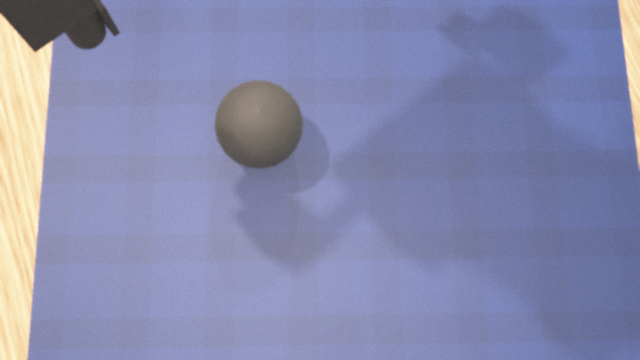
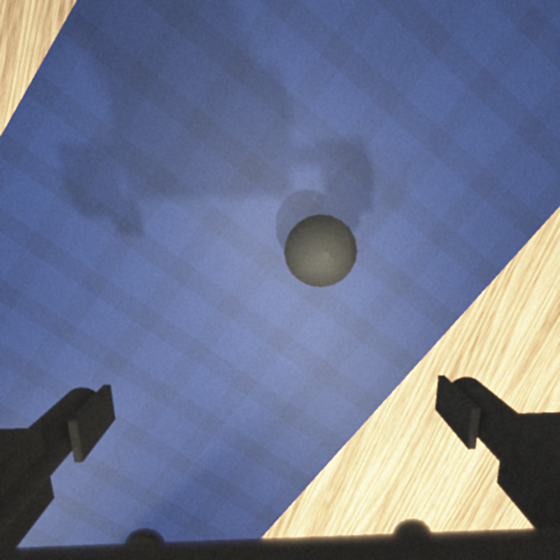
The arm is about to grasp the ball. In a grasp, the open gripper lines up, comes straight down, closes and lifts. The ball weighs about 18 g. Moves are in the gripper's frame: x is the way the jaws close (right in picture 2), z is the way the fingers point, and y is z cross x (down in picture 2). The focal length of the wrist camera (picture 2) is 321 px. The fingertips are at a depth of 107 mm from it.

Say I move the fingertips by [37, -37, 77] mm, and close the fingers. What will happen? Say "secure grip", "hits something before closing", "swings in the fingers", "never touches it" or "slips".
secure grip
